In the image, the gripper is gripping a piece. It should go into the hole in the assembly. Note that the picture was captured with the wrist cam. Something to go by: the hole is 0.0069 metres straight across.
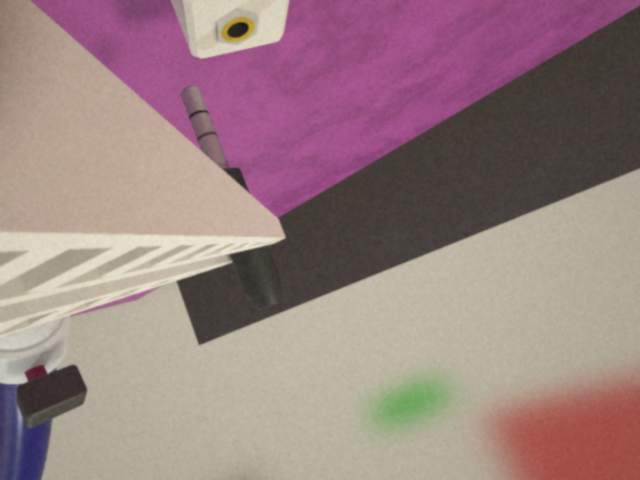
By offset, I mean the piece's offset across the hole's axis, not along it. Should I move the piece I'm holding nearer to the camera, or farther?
I should move it nearer.
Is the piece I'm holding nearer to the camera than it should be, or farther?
It's farther than it should be.
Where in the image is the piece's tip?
(189, 90)
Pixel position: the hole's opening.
(238, 30)
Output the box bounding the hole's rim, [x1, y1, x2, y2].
[227, 21, 248, 37]
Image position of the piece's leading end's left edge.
(182, 92)
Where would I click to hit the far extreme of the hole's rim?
(239, 37)
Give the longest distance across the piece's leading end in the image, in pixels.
14 px
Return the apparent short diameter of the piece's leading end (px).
8 px
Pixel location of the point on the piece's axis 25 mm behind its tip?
(216, 161)
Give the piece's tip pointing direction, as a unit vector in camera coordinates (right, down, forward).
[-0.37, -0.92, 0.12]
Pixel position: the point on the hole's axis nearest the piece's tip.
(247, 53)
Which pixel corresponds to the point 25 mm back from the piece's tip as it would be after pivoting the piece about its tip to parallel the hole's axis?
(216, 161)
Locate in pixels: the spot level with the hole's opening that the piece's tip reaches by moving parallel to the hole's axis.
(180, 67)
